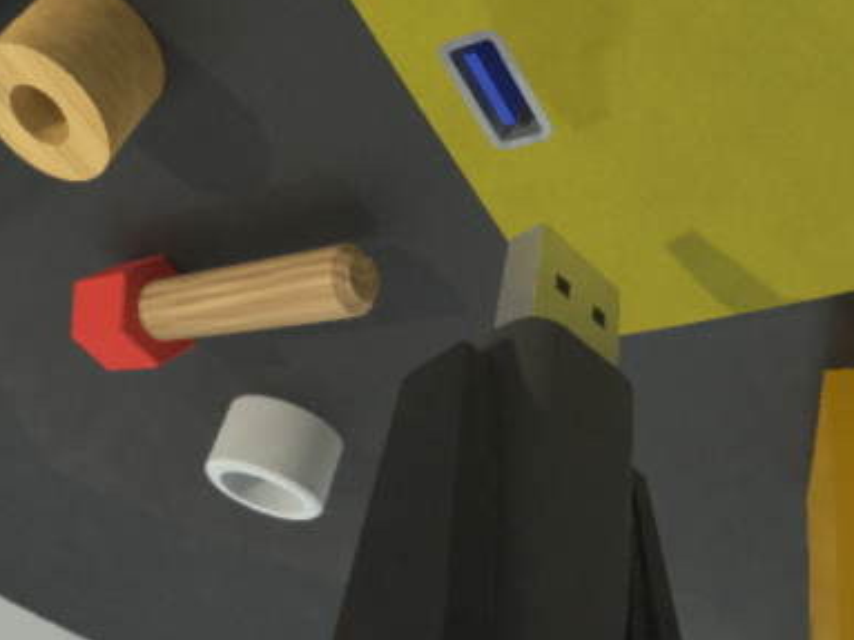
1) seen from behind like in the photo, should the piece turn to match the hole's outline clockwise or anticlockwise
clockwise

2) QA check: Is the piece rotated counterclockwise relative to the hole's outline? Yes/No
Yes

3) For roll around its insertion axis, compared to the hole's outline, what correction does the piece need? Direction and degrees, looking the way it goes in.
Clockwise 15°

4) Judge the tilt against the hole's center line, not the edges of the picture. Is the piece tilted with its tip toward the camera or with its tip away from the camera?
It's tilted 2° with its tip away from the camera.

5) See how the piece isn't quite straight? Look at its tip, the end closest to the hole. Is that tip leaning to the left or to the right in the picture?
Left

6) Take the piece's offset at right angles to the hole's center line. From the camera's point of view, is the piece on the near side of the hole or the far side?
The far side.

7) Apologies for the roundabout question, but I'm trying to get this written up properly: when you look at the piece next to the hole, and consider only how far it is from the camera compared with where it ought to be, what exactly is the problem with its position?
It's too far from the camera

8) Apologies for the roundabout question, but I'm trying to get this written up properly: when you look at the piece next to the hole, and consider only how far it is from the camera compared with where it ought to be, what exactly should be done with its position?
Move it closer to the camera

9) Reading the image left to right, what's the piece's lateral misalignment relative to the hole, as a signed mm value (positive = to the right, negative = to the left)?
+11 mm

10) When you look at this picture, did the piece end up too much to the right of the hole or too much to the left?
right
